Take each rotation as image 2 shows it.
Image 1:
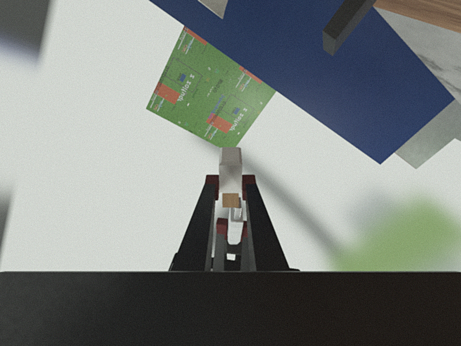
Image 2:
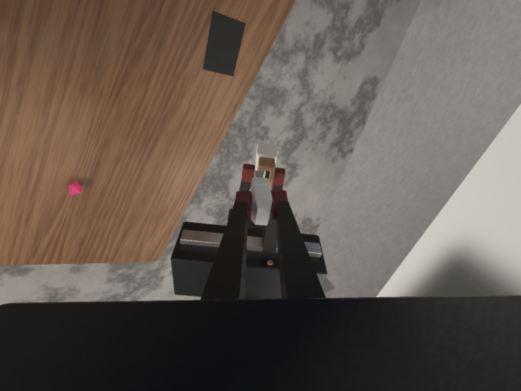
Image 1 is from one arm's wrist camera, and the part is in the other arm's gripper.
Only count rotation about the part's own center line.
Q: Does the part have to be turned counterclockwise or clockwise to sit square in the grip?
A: counterclockwise
